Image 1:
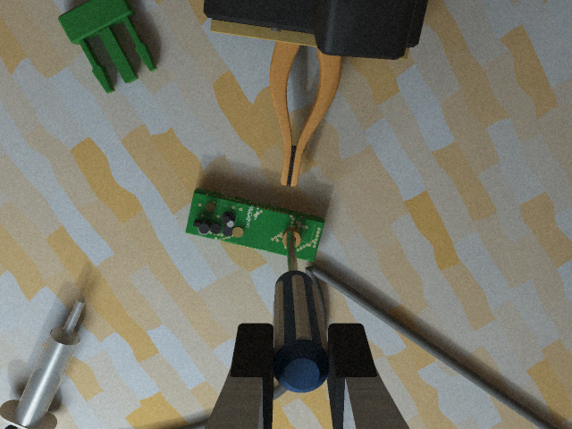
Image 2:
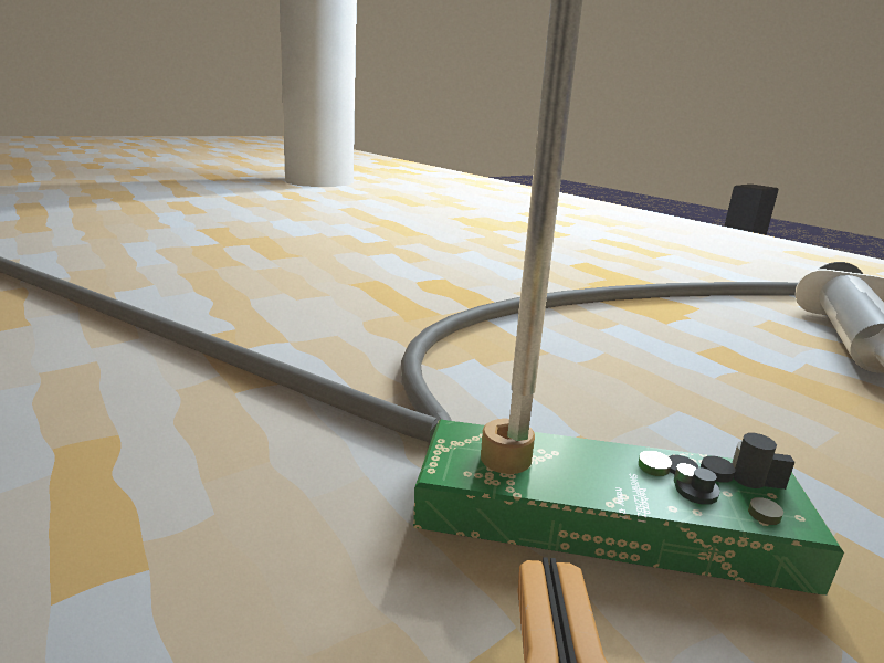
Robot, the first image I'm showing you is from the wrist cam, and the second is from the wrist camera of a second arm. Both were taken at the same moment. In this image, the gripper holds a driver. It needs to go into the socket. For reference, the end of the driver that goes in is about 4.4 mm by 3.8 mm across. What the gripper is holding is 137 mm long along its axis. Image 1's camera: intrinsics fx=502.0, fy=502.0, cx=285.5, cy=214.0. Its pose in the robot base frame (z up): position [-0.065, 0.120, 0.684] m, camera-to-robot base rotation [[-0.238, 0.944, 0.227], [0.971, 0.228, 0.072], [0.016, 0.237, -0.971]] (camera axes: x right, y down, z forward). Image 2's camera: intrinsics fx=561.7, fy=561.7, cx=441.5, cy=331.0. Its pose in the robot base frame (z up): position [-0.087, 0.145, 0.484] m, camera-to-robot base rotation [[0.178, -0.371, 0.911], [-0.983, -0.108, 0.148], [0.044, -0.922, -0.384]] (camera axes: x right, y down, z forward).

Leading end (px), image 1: [289, 234]
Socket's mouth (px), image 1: [291, 239]
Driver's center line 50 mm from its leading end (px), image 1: [292, 265]
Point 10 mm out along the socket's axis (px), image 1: [292, 245]
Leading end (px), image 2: [517, 435]
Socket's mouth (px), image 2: [508, 431]
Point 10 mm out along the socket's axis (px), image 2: [513, 386]
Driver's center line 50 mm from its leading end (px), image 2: [548, 162]
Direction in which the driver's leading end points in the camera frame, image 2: [-0.04, 0.92, 0.38]
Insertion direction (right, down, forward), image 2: [-0.04, 0.92, 0.38]
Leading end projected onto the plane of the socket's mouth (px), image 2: [517, 440]
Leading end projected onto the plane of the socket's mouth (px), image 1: [289, 233]

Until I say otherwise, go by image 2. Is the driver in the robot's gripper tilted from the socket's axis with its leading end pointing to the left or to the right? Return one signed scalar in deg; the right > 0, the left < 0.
0.0

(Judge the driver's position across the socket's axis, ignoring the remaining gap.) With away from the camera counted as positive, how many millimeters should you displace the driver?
3.0 mm

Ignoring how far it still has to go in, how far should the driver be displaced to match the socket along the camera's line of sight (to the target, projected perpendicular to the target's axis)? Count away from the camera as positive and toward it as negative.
+3.0 mm
